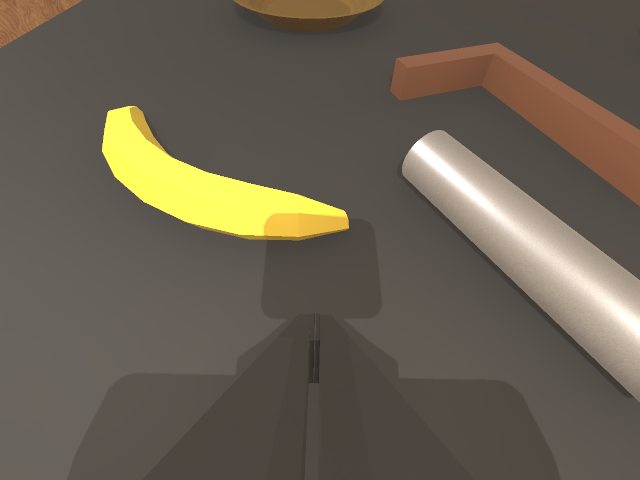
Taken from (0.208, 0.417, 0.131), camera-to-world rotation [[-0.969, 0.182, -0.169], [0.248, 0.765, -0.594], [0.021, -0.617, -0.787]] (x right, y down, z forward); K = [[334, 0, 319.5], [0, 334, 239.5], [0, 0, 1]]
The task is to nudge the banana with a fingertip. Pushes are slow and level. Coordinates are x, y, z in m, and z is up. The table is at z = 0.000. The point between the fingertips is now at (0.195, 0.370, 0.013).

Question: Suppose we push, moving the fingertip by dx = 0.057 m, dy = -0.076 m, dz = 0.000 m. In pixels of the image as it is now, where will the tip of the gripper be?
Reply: (159, 211)

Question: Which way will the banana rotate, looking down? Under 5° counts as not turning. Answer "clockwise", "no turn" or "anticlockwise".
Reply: no turn
